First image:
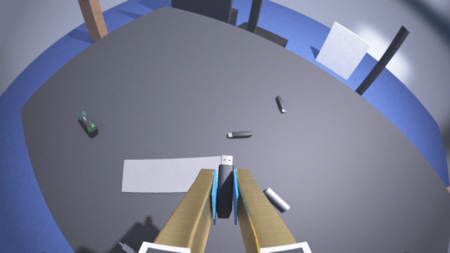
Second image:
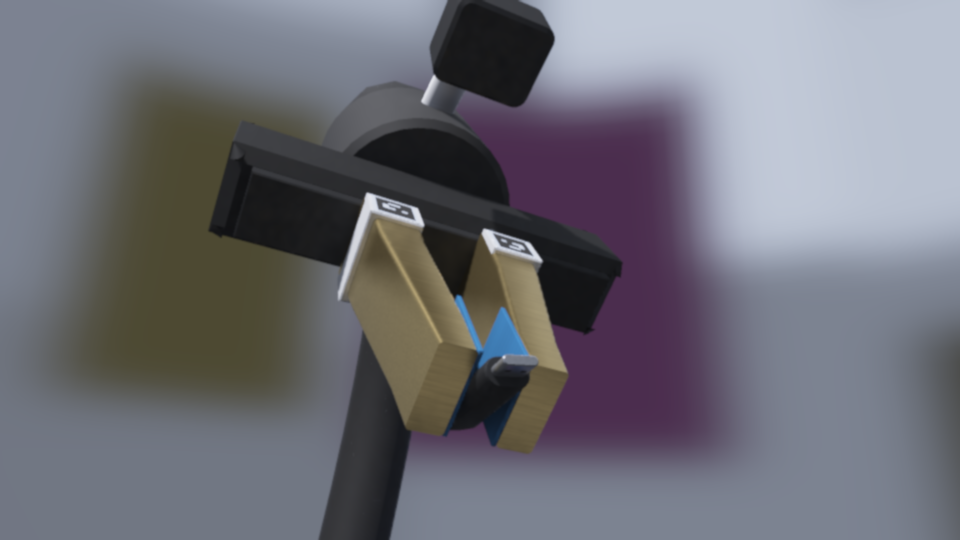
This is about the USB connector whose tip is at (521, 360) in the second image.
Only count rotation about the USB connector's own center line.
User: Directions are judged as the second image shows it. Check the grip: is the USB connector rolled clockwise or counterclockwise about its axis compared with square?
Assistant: counterclockwise

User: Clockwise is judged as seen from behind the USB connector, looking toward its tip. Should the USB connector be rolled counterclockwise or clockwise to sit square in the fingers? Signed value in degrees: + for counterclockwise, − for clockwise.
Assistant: 9

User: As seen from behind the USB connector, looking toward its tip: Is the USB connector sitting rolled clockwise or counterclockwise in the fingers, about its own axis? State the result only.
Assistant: clockwise

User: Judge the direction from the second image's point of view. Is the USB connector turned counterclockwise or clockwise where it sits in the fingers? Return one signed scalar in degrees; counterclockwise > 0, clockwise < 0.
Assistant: 9
